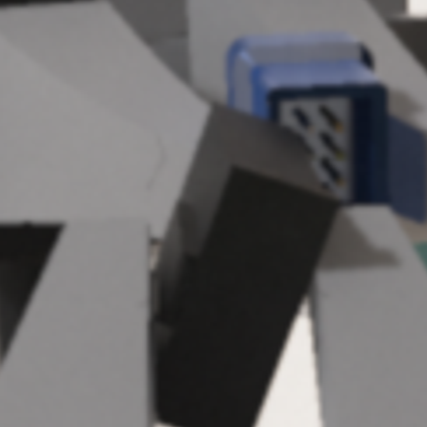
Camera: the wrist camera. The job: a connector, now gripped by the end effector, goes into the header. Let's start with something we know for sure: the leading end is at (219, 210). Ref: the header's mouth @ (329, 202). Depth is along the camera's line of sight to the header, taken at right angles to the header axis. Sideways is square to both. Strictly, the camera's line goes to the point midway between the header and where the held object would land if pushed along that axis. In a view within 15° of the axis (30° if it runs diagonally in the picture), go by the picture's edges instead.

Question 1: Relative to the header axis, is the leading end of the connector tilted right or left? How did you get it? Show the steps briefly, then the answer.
Leading end at (219, 210)
20 mm back along its center line: (232, 273)
If it were straight, that would be at (242, 273)
The difference has a component of 9.5 px left
At about 13.29 px/mm, that's 9.5 / 13.29 = 0.7 mm
Its back end leans asin(0.7 / 20) = 2° that way, so its leading end points right
Answer: right

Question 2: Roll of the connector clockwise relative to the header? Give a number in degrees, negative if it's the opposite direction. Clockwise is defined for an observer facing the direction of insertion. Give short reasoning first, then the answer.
Across its leading end, its midline runs from (178, 196) to (259, 223)
Matched to the header, that would run from (176, 212) to (262, 208)
So it's rolled about 21° clockwise
Answer: 21

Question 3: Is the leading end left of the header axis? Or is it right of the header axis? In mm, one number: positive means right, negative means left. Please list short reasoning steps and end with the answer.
Leading end at (219, 210), header at (329, 202)
Gap along the axis ≈ 0.8 mm
Pushed straight in, it lands at (218, 207)
Its miss has a component of 101.7 px left
Scale that way ≈ 11.4 px/mm
Offset = 101.7 / 11.4 = 8.9 mm
Answer: -8.9

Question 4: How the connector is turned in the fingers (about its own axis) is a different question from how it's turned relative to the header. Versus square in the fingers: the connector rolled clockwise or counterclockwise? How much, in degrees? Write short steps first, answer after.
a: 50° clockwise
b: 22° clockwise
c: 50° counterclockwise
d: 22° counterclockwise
Across its leading end, its midline runs from (178, 196) to (259, 223)
Square in the fingers, that would run from (176, 212) to (262, 208)
So it's rolled about 22° clockwise
Answer: b
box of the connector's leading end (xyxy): [145, 100, 294, 316]
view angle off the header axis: 16°
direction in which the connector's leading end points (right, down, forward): [-0.03, -0.23, 0.97]
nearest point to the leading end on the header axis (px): (331, 204)
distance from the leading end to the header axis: 9.9 mm
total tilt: 2°
